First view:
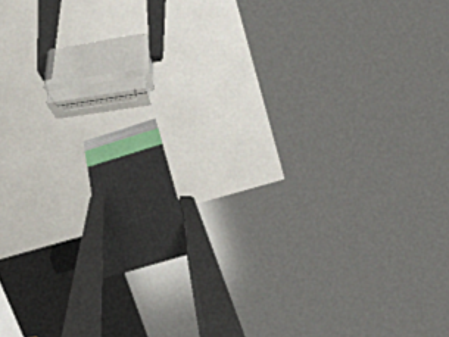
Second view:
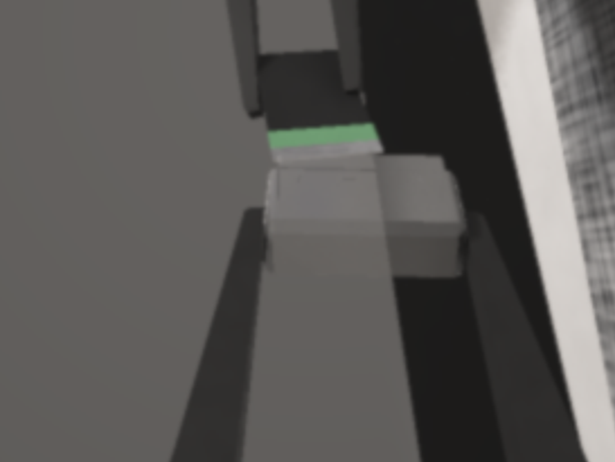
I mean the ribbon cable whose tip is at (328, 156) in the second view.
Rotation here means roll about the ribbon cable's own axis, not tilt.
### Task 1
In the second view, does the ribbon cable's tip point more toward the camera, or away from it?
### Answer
toward

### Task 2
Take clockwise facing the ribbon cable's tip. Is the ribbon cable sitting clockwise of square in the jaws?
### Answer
yes

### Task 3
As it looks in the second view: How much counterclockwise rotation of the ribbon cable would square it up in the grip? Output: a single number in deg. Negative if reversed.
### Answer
17

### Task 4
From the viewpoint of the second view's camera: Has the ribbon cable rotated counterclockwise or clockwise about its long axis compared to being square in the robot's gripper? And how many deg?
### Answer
clockwise, 17°
